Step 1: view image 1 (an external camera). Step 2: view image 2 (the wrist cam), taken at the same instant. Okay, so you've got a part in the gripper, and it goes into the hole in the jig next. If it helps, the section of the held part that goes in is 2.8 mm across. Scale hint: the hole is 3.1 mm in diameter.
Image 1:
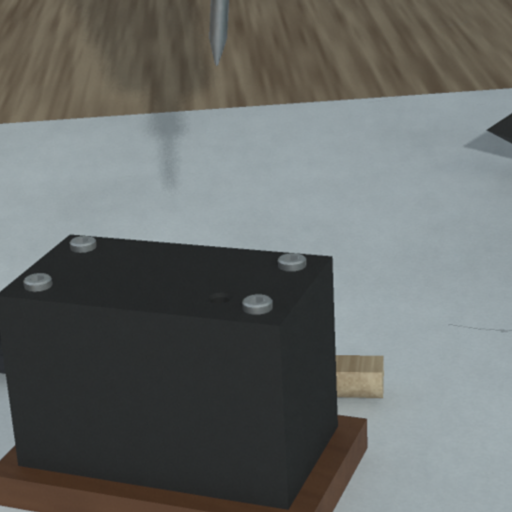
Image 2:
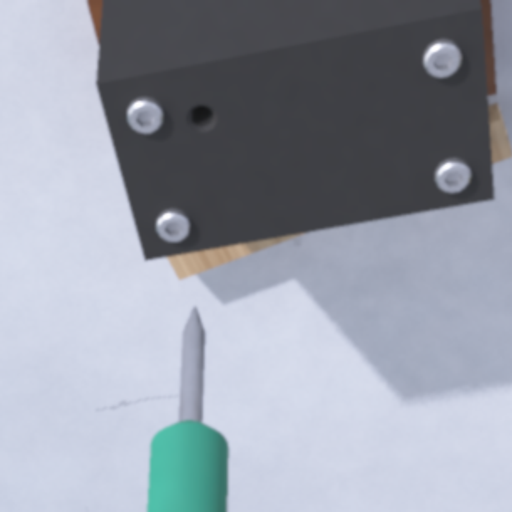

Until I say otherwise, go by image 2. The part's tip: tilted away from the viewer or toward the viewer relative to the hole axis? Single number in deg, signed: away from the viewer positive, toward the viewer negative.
-10

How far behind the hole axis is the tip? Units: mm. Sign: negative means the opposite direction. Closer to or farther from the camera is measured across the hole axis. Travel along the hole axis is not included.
2.0

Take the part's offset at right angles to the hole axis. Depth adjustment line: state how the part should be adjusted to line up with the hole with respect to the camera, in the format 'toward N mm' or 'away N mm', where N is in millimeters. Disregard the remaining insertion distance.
toward 2.0 mm

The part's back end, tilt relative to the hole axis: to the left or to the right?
Left
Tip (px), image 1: (216, 65)
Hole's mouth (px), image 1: (220, 298)
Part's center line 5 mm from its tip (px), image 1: (218, 32)
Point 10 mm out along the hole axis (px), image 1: (216, 241)
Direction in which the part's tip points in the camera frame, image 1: [-0.03, 0.96, 0.28]
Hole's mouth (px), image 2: (201, 118)
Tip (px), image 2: (194, 307)
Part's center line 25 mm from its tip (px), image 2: (188, 475)
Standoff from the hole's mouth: 38.4 mm
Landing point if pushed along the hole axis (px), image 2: (195, 131)
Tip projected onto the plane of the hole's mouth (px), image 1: (231, 294)
